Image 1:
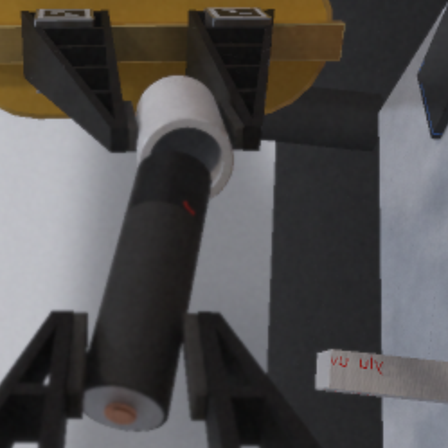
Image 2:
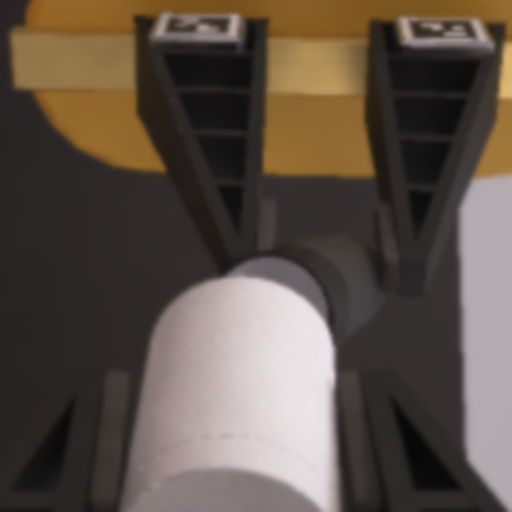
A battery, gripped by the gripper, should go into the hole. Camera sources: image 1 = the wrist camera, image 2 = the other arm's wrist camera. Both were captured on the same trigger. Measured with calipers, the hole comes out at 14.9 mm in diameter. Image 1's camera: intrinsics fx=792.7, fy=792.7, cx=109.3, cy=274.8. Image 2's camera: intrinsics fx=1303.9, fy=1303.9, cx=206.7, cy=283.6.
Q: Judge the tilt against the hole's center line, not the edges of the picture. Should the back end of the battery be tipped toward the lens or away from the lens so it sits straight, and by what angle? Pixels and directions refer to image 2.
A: Toward the lens, 24°
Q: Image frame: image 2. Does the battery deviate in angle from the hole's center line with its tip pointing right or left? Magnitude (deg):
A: Left, 12°
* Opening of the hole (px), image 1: (185, 163)
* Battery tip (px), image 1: (174, 177)
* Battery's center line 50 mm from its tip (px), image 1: (121, 409)
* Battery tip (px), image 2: (269, 316)
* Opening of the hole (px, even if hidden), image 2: (241, 355)
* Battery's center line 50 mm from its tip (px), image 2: (337, 282)
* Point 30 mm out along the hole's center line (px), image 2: (250, 227)
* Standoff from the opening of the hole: 8.0 mm
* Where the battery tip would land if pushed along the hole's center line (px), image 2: (267, 355)
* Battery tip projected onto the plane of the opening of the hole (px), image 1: (172, 162)
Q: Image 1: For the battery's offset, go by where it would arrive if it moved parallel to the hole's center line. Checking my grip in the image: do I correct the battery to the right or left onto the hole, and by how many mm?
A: Right, 2.6 mm
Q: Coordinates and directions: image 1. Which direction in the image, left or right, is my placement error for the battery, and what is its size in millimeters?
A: Left, 2.6 mm
